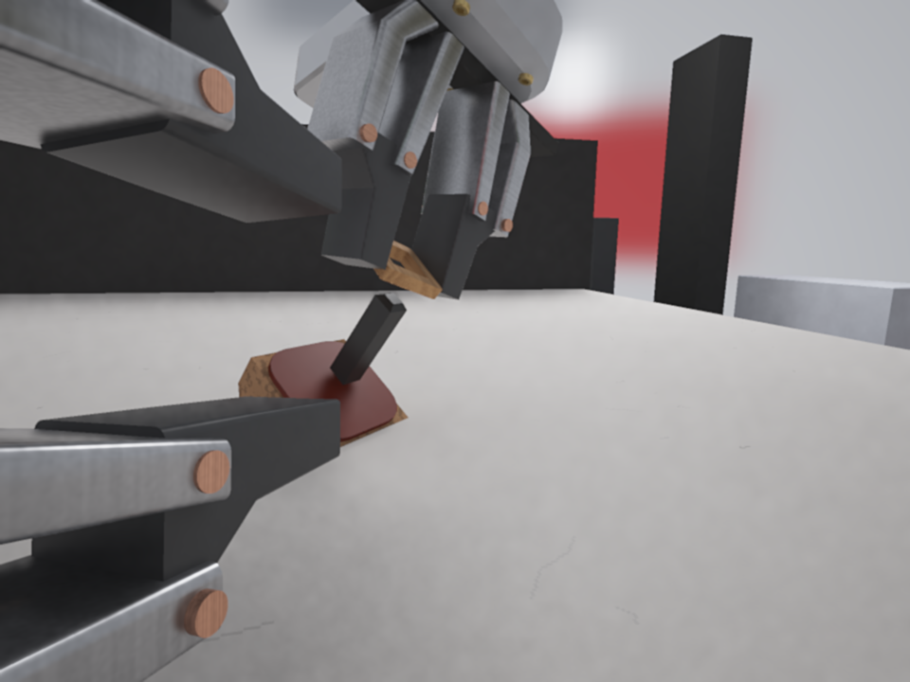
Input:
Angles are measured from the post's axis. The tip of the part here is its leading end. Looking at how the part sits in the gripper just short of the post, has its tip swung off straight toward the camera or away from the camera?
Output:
Its tip has swung 9.7° toward the camera.
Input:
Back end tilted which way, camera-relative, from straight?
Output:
Away from the camera.
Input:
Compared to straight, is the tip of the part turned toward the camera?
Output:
Yes
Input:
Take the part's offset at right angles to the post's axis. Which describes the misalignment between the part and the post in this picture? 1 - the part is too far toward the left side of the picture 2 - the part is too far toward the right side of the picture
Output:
1
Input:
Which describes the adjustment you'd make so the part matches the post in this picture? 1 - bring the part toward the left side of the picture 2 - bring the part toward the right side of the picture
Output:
2
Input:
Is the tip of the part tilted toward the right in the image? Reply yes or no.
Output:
no
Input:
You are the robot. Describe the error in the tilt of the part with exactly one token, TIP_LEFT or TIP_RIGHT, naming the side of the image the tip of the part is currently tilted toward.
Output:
TIP_LEFT
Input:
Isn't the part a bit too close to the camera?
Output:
Yes
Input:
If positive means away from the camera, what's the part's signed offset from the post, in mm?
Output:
-9 mm
